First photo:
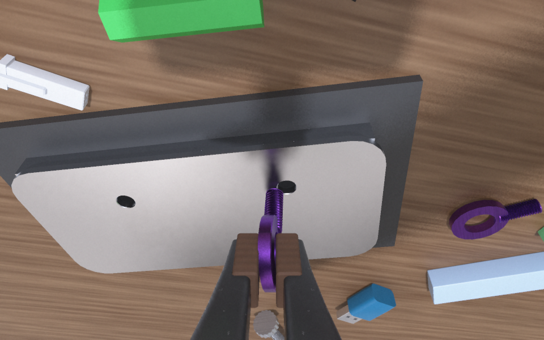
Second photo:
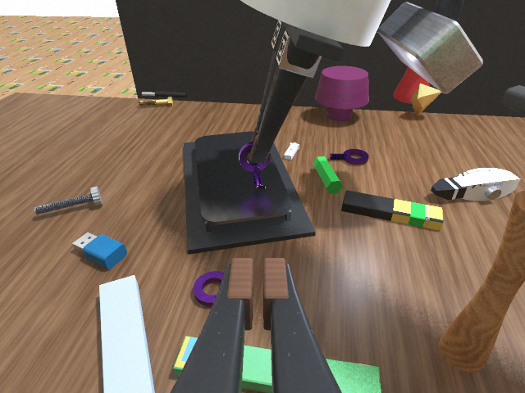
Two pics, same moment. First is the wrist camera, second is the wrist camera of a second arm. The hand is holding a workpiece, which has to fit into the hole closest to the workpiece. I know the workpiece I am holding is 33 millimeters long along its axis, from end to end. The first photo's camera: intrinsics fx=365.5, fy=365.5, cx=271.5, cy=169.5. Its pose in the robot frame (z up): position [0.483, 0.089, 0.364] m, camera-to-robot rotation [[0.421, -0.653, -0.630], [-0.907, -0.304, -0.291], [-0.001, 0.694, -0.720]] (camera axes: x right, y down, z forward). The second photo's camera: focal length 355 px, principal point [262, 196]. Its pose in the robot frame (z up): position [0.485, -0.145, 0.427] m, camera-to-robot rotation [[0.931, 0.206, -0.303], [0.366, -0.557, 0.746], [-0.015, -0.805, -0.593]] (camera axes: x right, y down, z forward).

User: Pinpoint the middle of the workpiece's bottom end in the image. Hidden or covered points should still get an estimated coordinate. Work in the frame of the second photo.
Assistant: [257, 183]
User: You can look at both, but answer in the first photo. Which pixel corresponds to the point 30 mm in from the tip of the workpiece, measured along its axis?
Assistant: [269, 278]
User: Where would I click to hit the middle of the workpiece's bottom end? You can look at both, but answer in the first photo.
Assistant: [274, 193]
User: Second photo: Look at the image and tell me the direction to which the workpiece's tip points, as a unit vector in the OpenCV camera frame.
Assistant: [0.09, 0.83, 0.55]
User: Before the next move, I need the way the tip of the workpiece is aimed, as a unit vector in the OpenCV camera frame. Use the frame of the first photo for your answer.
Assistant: [0.05, -0.74, 0.67]
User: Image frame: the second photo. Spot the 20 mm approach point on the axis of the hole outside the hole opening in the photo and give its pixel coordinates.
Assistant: [260, 163]
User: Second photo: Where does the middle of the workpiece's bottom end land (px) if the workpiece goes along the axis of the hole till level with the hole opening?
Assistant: [257, 184]
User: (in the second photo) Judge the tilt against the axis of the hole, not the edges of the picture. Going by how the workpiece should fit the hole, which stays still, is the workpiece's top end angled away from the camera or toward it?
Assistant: The top end is angled 3 degrees away from the camera.
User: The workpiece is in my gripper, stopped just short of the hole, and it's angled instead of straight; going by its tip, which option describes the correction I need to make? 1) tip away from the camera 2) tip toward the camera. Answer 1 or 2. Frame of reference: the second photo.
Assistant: 1
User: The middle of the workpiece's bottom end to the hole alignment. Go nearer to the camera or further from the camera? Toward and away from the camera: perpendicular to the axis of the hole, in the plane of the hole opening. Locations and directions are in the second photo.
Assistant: nearer
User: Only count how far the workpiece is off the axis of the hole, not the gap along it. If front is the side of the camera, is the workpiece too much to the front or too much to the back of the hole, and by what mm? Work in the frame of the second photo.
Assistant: Too much to the back, 3.9 mm.
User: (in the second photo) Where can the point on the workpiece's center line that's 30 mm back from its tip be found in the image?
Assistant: [253, 146]
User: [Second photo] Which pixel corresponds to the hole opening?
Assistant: [260, 187]
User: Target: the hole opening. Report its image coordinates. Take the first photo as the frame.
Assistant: [286, 187]
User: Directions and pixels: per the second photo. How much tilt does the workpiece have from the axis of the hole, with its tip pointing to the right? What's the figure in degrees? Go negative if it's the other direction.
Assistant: 4
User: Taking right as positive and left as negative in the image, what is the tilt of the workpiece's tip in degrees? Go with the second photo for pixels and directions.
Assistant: 4°
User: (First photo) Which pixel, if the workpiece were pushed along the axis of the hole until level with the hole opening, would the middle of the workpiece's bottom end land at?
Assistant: [274, 191]
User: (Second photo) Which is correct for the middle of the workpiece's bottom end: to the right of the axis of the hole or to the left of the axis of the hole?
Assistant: left
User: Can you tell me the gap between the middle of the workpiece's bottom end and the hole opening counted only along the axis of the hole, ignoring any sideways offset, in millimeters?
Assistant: 0.6 mm
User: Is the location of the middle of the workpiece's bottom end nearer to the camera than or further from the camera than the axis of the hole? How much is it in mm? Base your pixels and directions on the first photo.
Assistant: further, 2.0 mm
